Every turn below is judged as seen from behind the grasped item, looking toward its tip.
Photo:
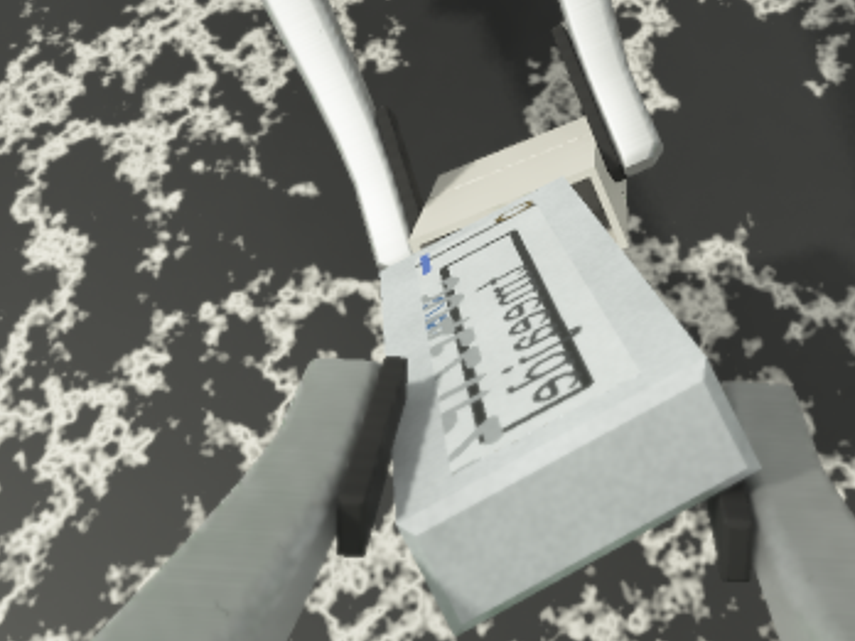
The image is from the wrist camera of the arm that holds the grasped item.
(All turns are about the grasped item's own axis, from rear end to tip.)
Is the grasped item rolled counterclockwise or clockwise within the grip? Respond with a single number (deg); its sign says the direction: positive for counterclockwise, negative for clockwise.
29

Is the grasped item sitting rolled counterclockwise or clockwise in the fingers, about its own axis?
counterclockwise
